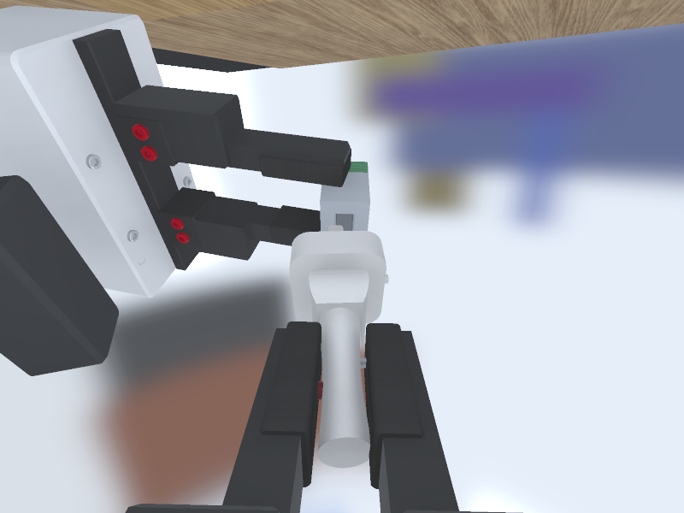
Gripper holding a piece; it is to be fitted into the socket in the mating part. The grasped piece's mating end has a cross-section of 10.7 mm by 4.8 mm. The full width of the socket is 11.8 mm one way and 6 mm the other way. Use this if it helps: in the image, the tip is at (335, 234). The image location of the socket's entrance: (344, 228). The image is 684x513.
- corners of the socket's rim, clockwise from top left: (336, 214), (353, 215), (351, 240), (335, 240)
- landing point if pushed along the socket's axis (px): (335, 227)
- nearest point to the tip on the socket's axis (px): (344, 235)
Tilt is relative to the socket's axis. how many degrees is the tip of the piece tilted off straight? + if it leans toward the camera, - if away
-4°
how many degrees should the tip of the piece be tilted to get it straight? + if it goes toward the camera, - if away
+4°
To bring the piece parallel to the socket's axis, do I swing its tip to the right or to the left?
right
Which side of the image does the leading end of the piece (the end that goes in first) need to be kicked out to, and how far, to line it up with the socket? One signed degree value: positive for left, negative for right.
-3°
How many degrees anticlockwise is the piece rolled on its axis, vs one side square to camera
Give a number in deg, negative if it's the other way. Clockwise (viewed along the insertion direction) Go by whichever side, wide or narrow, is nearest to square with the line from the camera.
-2
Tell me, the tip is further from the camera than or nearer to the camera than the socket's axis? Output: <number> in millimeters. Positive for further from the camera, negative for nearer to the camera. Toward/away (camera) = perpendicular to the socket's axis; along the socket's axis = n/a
0
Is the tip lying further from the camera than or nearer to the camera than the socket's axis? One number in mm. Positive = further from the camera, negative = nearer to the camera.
0
